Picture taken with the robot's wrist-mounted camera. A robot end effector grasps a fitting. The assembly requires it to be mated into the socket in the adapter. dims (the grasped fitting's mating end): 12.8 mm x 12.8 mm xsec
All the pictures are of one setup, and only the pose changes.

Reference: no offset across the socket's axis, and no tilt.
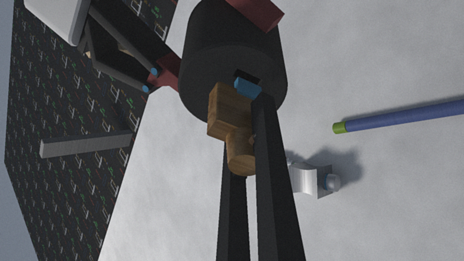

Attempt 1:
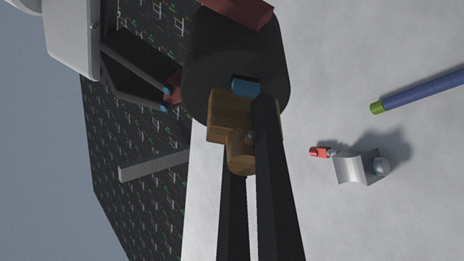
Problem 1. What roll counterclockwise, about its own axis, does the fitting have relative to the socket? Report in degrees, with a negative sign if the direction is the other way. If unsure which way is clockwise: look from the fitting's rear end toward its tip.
0

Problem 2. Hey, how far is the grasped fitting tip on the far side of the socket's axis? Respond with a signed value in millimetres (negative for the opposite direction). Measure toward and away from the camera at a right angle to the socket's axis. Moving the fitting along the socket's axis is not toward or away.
0

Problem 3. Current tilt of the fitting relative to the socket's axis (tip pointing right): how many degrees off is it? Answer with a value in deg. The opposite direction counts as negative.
0

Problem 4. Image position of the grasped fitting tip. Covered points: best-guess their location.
(243, 90)

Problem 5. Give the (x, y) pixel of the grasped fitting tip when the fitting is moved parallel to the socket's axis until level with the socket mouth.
(242, 87)

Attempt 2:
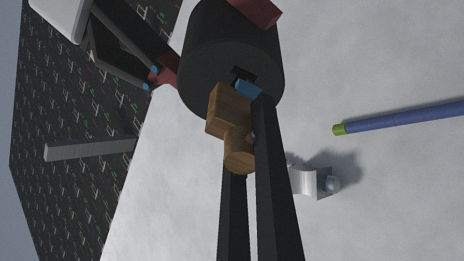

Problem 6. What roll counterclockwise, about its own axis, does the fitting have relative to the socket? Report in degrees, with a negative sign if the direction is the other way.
0

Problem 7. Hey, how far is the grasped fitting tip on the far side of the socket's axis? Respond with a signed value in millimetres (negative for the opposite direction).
1

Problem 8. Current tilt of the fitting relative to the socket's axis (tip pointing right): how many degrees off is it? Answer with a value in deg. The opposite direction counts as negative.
2

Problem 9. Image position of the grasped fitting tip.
(244, 92)

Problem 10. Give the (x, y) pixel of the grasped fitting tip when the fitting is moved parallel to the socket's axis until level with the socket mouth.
(243, 82)

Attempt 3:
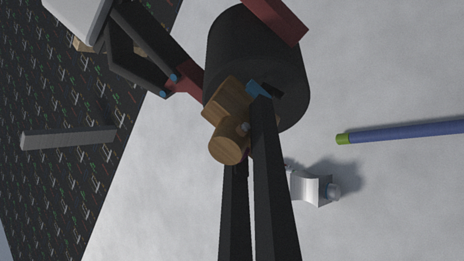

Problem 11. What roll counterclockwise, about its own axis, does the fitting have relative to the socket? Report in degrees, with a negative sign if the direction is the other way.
-4

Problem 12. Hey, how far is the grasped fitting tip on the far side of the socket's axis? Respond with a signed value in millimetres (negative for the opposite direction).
-5

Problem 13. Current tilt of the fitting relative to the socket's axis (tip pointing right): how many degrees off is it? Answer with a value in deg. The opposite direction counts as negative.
15

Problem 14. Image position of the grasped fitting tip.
(253, 95)

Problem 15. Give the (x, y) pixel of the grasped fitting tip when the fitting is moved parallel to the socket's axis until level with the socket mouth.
(253, 90)

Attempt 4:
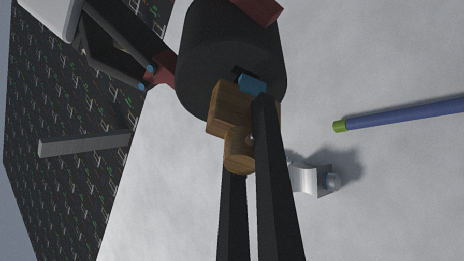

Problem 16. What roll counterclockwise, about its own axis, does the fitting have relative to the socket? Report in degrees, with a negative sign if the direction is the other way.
3

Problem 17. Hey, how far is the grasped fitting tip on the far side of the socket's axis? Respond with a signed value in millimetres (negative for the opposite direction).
2

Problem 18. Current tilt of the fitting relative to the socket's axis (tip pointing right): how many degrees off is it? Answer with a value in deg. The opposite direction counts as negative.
6

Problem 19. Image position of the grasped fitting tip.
(248, 86)

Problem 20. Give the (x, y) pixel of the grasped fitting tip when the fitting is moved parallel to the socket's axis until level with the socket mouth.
(248, 84)

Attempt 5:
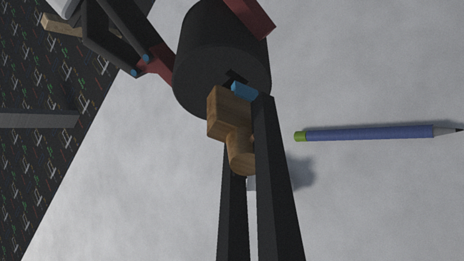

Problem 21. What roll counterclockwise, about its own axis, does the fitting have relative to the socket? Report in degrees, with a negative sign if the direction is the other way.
11

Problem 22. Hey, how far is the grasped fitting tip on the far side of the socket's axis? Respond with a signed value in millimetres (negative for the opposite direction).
-8

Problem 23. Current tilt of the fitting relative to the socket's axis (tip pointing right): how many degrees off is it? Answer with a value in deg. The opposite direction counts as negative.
-3

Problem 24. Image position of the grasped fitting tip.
(239, 94)

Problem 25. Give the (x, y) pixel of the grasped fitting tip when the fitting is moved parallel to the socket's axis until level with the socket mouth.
(239, 70)

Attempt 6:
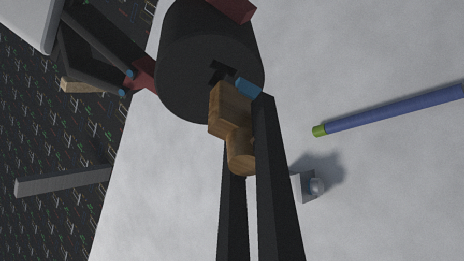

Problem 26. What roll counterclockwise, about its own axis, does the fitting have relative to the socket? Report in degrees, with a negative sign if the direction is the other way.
-5

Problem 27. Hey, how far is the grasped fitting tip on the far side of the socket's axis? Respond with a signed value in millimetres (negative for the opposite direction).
5

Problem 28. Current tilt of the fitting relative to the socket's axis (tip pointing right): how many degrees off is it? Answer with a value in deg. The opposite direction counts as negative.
5

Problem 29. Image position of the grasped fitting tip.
(242, 90)

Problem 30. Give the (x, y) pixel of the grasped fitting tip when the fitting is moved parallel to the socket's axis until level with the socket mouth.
(241, 81)

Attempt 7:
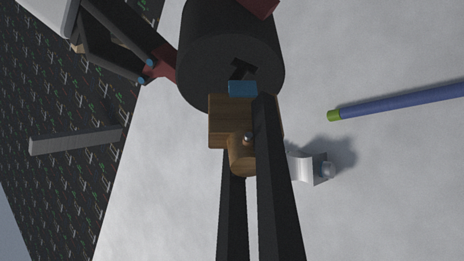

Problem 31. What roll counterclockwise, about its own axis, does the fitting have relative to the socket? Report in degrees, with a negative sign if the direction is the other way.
27

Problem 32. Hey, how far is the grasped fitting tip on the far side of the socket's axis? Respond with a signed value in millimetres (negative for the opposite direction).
3

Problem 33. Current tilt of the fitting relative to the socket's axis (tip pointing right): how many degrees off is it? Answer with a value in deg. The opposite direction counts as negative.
0

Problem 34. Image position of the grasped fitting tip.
(241, 90)

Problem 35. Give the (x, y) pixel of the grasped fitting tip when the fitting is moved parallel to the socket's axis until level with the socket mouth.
(240, 78)
